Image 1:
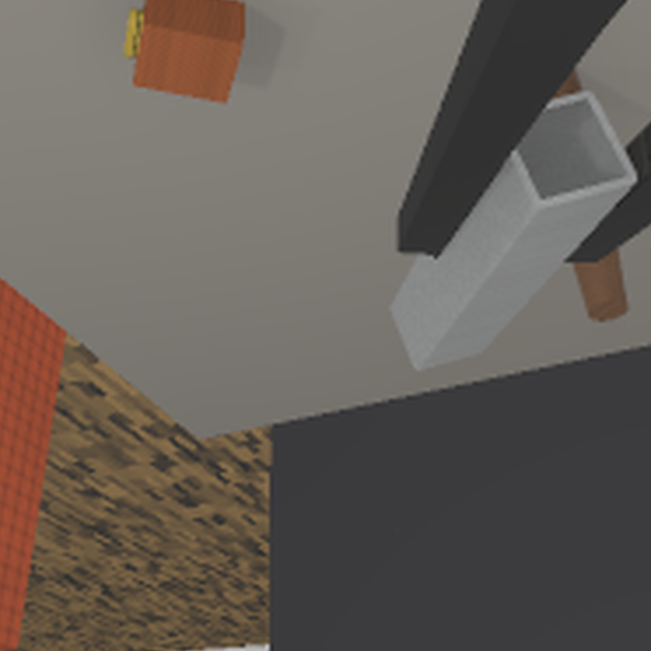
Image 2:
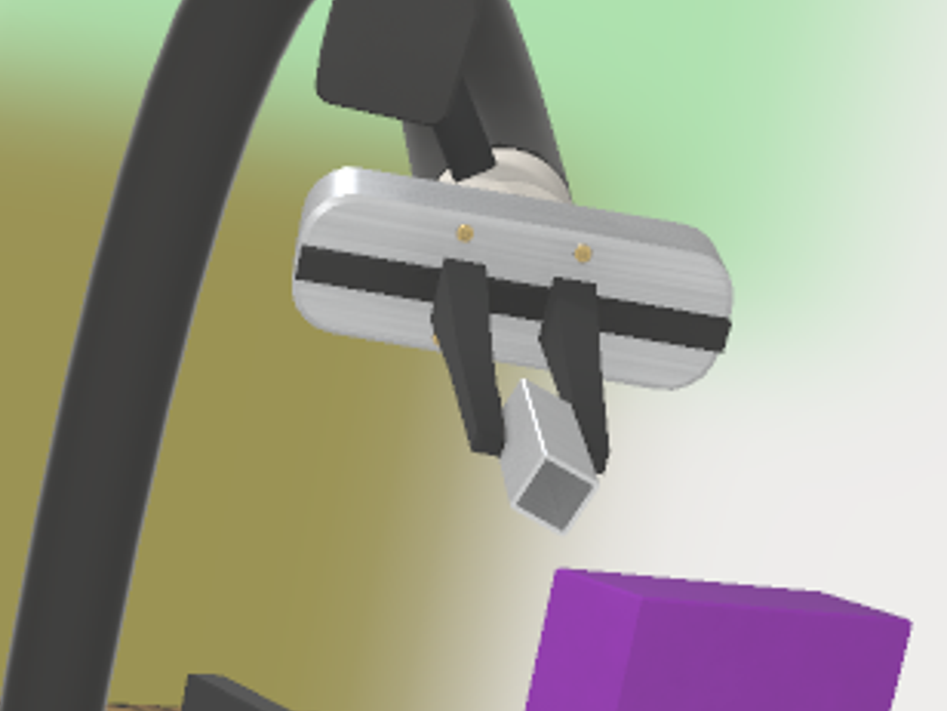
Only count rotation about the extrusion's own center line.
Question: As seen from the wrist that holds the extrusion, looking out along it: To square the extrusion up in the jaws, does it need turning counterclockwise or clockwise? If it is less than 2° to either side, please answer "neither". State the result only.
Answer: Clockwise
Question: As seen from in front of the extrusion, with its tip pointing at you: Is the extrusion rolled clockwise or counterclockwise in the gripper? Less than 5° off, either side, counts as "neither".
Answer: Clockwise
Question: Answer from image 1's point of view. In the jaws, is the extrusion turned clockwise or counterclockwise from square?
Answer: Counterclockwise
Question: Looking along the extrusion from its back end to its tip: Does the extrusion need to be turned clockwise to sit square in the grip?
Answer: Yes
